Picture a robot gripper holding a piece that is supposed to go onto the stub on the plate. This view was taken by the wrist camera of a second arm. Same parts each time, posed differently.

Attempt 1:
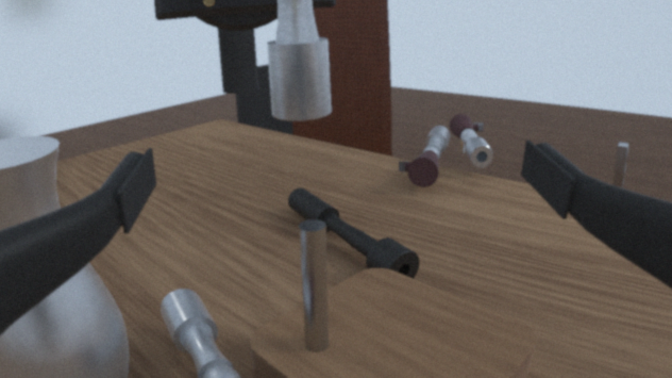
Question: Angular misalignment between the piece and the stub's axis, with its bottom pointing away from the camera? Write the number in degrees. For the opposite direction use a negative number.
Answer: 1

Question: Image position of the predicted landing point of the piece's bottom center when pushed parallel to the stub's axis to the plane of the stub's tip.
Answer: [307, 218]

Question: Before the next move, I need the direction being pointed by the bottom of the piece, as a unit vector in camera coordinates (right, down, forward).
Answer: [0.07, 0.98, 0.20]

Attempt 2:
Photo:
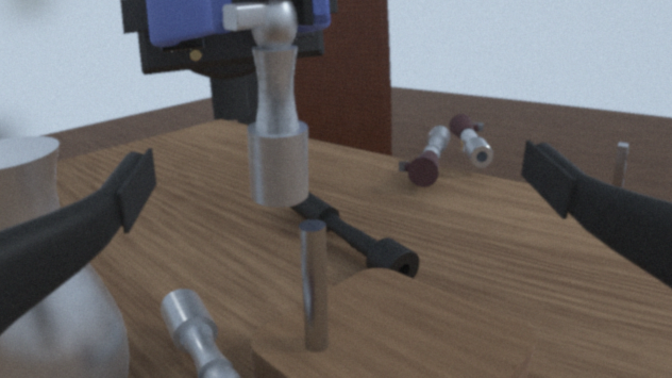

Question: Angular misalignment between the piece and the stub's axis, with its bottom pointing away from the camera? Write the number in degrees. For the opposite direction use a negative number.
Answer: 3

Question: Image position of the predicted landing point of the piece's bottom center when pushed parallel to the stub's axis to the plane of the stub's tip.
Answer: [281, 224]

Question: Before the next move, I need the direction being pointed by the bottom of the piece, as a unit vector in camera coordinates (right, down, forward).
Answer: [0.03, 0.97, 0.25]

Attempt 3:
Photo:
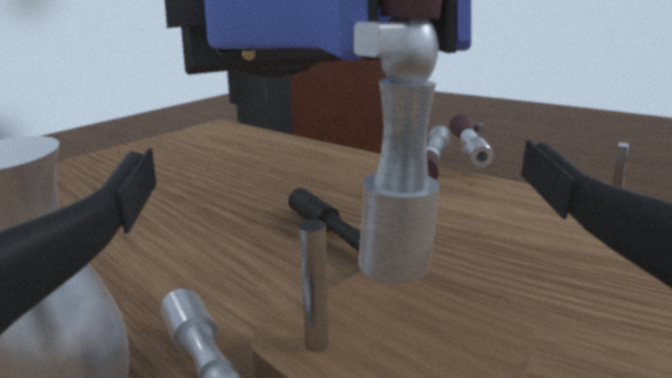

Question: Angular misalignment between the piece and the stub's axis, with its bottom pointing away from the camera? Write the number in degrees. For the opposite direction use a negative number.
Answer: -2

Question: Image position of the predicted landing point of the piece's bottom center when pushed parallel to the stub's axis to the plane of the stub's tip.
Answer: [393, 279]

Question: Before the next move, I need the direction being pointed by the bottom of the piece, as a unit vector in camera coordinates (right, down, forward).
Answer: [0.00, 0.99, 0.17]

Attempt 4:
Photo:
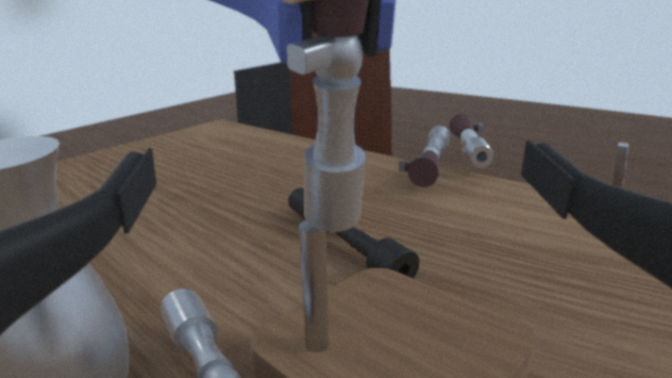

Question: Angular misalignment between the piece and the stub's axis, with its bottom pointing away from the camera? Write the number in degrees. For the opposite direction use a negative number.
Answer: 13

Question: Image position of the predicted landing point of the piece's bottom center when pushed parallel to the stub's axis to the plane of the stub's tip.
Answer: [332, 220]

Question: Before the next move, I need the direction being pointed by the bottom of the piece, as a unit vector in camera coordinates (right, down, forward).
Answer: [0.03, 0.91, 0.41]

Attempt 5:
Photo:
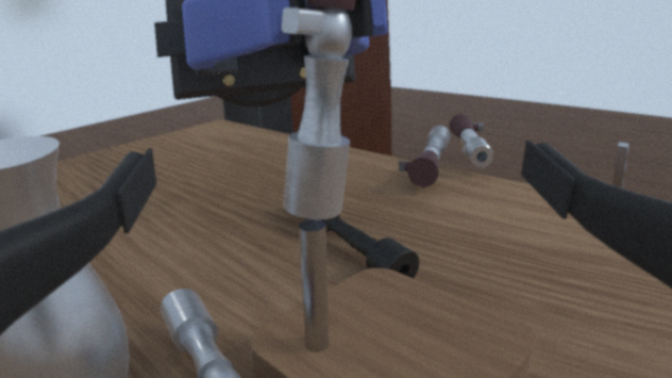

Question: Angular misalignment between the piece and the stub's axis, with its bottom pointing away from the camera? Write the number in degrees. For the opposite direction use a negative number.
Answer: -2

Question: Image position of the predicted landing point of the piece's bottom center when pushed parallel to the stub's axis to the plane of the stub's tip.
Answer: [313, 227]

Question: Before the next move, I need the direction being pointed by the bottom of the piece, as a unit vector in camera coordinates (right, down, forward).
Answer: [-0.07, 0.99, 0.15]

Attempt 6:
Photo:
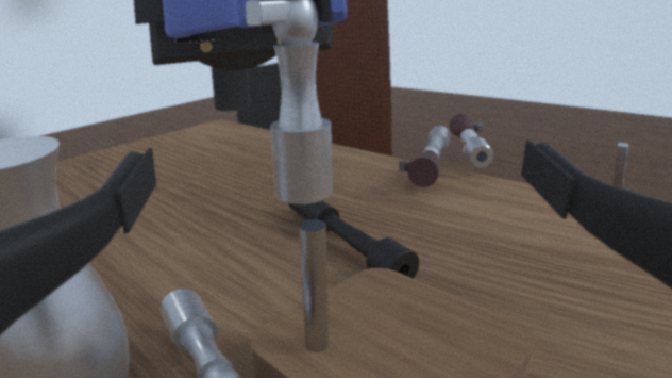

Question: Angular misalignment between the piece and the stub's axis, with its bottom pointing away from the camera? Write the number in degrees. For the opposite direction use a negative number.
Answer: 0

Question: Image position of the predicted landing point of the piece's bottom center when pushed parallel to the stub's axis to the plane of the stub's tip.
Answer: [305, 223]

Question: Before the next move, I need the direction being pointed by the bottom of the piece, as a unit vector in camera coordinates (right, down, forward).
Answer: [0.06, 0.98, 0.19]
